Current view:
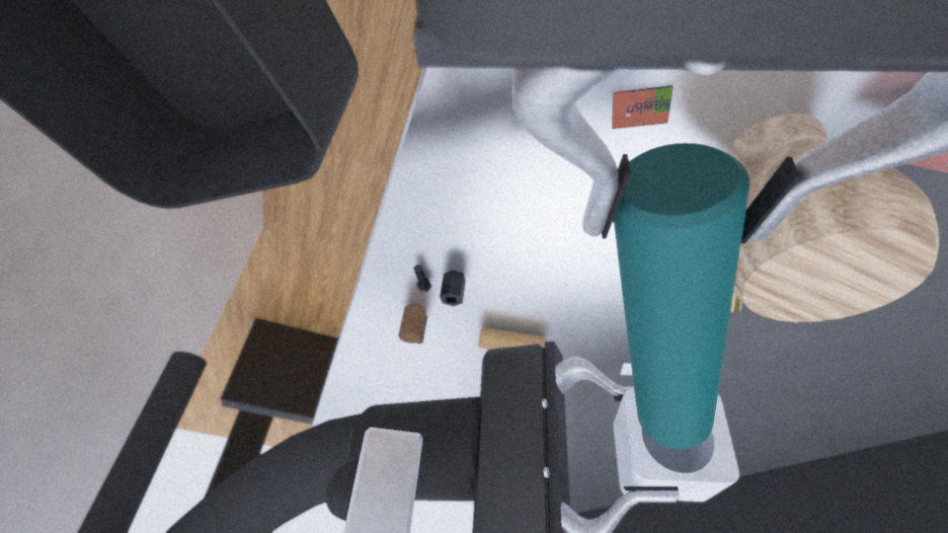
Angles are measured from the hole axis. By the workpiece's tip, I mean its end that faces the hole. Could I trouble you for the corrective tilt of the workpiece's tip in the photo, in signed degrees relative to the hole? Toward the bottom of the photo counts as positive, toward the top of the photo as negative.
-7°
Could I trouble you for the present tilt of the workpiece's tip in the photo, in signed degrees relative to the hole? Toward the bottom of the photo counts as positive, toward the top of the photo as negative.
+7°
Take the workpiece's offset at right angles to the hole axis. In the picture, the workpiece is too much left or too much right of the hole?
Too much left
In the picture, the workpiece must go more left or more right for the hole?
More right
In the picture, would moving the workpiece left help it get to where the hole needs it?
No
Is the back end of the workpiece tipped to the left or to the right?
left
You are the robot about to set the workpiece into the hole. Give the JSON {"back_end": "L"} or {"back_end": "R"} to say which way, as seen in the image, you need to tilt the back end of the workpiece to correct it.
{"back_end": "R"}
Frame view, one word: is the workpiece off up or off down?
up
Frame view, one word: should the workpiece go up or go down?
down
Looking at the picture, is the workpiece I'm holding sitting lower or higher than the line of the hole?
higher
